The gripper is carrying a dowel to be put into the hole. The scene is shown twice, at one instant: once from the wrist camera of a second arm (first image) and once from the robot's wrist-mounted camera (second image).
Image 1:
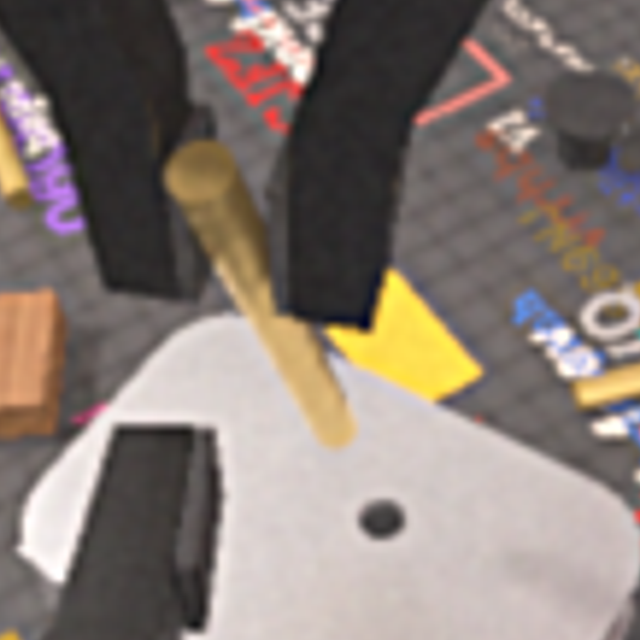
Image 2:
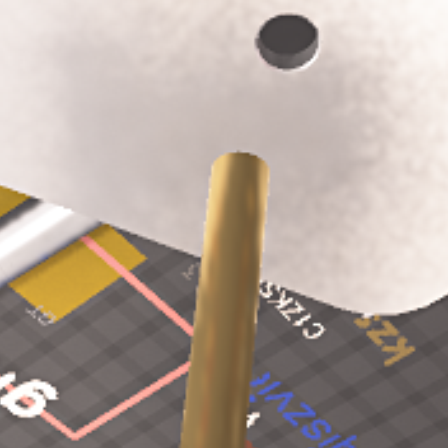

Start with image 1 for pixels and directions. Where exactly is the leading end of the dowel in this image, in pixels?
(335, 427)

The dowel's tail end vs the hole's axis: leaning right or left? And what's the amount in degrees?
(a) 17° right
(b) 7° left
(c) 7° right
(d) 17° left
b

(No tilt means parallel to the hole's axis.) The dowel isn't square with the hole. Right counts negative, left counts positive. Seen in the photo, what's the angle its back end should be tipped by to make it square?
-7°

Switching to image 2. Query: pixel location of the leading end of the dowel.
(240, 171)

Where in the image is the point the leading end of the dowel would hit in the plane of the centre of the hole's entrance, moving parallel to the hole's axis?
(245, 49)

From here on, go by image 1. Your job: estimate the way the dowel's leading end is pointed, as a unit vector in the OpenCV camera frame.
[0.14, 0.36, 0.92]

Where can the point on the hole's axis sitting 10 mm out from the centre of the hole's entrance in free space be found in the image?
(379, 488)

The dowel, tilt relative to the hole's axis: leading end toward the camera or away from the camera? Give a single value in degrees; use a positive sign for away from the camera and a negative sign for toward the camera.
13

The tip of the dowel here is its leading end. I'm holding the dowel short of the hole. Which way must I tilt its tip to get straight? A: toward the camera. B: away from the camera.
A

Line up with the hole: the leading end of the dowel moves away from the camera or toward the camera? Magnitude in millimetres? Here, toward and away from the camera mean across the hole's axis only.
toward, 0.8 mm

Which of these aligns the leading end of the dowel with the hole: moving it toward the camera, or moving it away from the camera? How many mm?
toward, 0.8 mm

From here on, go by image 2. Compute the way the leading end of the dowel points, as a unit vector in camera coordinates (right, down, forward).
[0.11, -0.88, 0.46]

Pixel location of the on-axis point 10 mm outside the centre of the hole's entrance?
(287, 83)

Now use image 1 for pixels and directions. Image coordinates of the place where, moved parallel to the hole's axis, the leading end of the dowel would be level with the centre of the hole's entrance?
(348, 518)

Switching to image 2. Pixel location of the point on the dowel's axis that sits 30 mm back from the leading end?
(220, 373)

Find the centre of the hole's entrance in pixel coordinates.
(287, 43)

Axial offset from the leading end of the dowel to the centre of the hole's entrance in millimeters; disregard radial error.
28.7 mm

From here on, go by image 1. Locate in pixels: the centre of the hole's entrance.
(382, 517)

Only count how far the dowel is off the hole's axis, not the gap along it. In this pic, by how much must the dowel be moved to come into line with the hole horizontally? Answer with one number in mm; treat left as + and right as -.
-5.9 mm

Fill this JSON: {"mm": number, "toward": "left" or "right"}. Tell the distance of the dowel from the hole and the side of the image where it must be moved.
{"mm": 5.9, "toward": "right"}

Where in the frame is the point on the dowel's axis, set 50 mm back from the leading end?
(263, 289)
